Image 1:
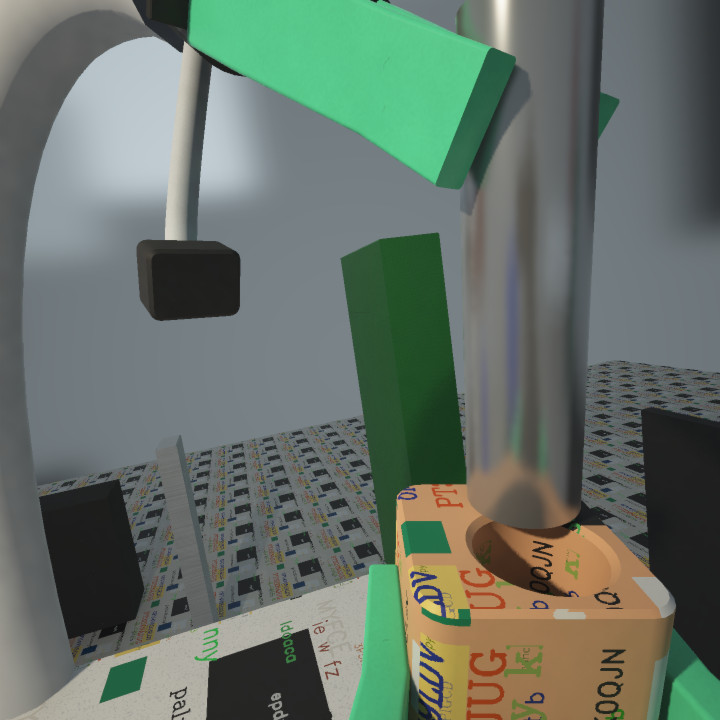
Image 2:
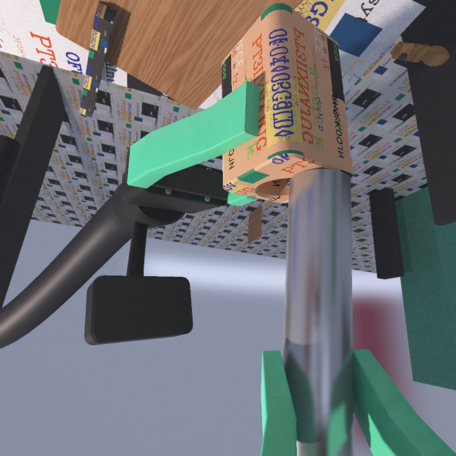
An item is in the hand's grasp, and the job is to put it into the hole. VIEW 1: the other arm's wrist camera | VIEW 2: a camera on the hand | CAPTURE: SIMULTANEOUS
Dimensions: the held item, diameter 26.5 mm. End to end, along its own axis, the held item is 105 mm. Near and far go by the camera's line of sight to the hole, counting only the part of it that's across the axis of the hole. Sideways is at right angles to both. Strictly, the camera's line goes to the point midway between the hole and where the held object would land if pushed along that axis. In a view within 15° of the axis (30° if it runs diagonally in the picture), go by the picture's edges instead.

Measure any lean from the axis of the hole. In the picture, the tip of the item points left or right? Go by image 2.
right
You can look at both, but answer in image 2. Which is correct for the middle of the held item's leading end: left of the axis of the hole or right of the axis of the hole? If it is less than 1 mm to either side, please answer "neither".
Right
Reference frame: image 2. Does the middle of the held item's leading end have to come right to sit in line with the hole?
No
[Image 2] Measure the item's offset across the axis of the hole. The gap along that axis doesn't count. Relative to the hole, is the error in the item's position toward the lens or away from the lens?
Toward the lens
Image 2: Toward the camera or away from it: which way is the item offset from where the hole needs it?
Toward
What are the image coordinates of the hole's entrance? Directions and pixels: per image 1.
[538, 546]
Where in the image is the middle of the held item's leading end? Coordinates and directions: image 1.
[521, 496]
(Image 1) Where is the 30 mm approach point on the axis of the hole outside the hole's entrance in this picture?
[550, 408]
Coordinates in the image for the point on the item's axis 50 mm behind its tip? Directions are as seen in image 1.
[523, 294]
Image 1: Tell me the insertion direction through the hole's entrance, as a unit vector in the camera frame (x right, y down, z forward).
[0.00, 0.98, 0.20]
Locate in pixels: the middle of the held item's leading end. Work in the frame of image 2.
[319, 181]
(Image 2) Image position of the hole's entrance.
[284, 189]
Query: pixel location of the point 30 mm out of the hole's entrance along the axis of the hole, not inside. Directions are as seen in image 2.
[288, 248]
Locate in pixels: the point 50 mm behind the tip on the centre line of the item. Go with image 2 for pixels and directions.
[317, 294]
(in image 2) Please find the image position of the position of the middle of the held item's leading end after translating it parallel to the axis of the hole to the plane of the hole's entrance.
[318, 178]
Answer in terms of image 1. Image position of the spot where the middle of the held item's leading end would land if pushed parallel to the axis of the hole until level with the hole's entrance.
[521, 501]
